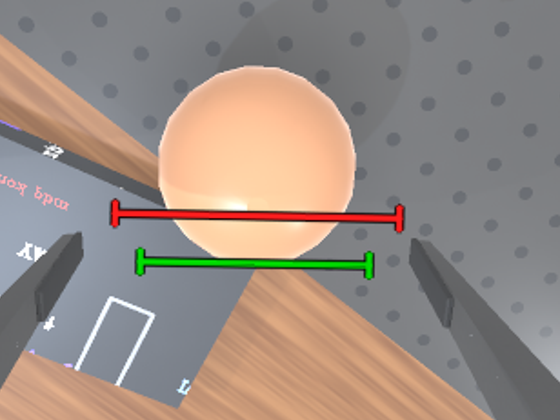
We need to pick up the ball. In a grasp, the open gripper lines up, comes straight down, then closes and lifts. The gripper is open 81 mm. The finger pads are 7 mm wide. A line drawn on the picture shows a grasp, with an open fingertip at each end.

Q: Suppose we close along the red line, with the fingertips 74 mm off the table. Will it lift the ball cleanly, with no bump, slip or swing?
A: No
